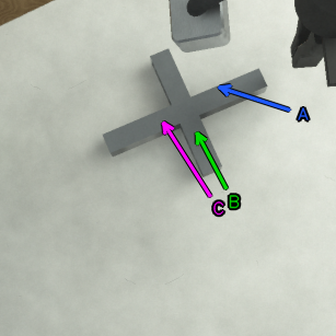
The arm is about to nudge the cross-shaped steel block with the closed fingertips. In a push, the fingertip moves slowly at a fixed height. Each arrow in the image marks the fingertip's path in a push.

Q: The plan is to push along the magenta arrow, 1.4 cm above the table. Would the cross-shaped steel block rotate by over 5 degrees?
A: Yes.
